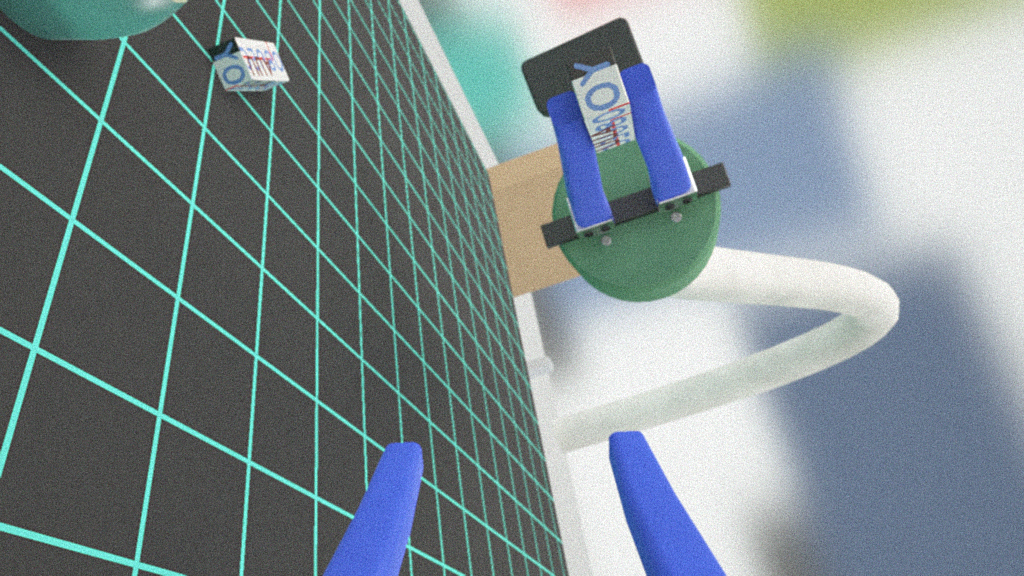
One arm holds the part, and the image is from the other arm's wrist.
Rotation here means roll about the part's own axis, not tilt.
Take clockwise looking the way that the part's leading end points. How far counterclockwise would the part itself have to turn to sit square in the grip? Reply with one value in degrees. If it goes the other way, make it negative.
-0.1
